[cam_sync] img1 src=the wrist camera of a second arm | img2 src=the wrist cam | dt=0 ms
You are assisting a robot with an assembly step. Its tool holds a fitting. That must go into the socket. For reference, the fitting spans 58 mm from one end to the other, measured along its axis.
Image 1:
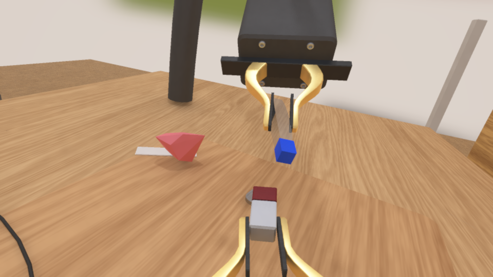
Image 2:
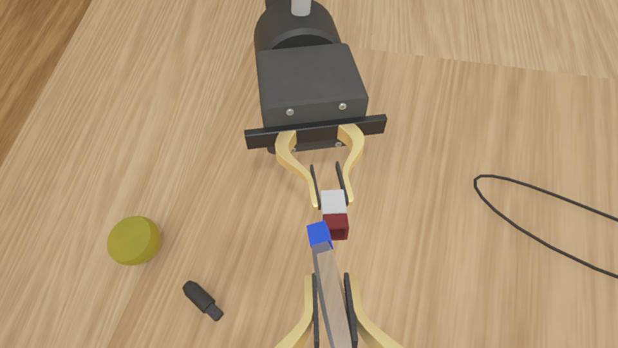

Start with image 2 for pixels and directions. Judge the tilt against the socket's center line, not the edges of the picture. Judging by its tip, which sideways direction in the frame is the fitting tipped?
Left

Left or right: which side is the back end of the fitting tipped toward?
Right

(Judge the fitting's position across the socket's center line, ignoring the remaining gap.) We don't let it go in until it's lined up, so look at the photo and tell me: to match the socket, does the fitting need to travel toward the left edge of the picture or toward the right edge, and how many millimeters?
Toward the right edge, 8.9 mm

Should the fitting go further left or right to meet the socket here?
right

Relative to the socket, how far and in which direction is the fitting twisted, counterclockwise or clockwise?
It's twisted 16° counterclockwise.

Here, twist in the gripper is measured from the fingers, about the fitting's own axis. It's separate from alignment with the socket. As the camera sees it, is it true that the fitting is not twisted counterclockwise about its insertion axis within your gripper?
No

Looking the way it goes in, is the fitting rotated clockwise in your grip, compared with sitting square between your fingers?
No

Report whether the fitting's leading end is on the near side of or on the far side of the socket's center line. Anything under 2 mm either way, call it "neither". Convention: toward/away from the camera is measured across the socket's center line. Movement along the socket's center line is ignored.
Near side

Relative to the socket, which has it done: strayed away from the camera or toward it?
toward
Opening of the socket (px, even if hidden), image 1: [264, 194]
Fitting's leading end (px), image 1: [286, 157]
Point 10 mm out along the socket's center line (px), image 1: [265, 181]
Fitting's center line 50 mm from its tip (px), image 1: [276, 109]
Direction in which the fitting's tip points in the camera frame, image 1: [0.01, 0.62, -0.78]
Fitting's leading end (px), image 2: [317, 227]
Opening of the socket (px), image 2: [335, 234]
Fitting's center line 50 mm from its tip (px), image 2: [341, 339]
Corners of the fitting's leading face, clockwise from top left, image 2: [306, 225], [323, 220], [328, 228], [311, 233]
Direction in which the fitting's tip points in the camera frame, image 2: [-0.16, -0.73, 0.66]
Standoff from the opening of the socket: 9.1 mm
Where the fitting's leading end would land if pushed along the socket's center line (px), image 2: [316, 211]
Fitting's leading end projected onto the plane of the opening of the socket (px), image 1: [286, 169]

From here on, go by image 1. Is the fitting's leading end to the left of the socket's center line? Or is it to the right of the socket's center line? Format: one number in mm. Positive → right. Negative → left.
11.9

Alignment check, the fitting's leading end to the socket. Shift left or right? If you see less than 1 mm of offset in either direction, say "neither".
Left
